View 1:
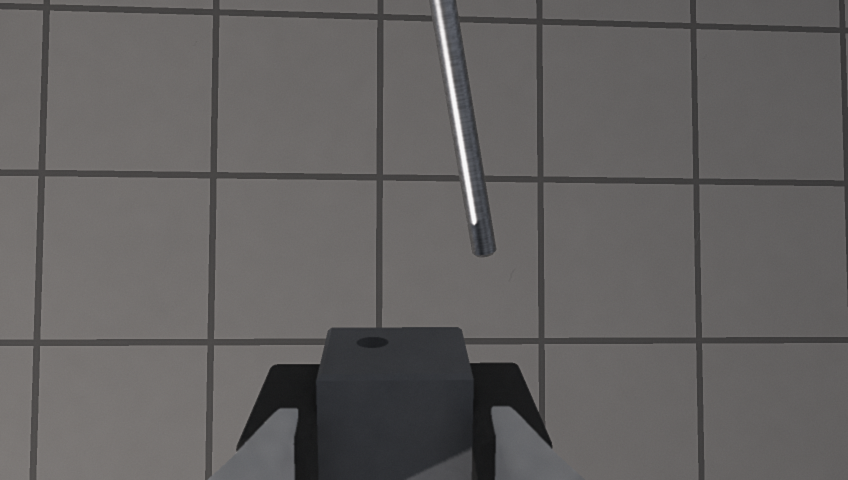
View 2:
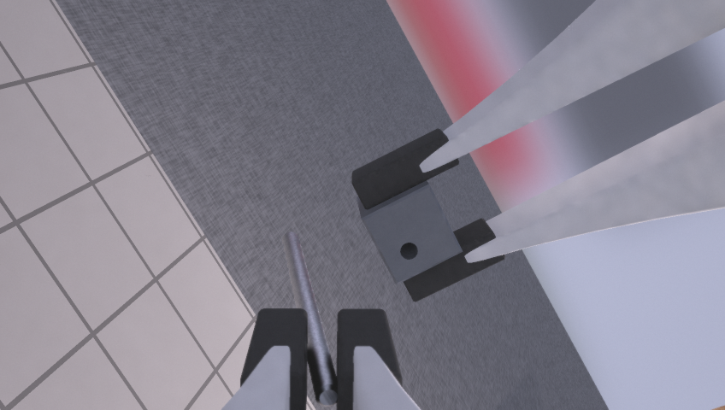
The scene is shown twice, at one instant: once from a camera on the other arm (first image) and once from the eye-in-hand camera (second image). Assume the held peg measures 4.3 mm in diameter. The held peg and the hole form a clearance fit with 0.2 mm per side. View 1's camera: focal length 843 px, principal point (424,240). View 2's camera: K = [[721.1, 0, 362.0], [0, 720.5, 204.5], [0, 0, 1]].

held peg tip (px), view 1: (484,254)
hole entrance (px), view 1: (372,342)
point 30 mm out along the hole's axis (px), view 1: (370,140)
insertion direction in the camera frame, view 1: [-0.01, 0.97, 0.23]
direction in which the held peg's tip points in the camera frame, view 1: [0.18, 0.94, 0.29]
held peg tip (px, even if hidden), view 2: (290,238)
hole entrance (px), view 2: (409,251)
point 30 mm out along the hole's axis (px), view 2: (423,285)
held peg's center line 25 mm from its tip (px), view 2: (300,280)
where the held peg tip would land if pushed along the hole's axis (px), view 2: (291,232)
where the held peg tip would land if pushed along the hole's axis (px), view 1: (484,292)
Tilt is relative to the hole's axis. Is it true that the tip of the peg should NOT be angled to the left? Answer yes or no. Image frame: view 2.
yes
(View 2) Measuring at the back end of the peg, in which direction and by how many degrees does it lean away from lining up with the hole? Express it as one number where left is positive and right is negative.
-8°
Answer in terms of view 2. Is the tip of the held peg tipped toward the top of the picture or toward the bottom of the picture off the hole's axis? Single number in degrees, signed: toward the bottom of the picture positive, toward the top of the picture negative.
-8
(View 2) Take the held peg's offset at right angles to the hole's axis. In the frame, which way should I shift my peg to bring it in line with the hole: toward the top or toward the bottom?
bottom
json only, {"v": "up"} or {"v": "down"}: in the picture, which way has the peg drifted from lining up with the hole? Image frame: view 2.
{"v": "up"}
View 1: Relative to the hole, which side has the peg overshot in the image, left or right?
Right
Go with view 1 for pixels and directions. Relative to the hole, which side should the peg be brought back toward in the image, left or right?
Left
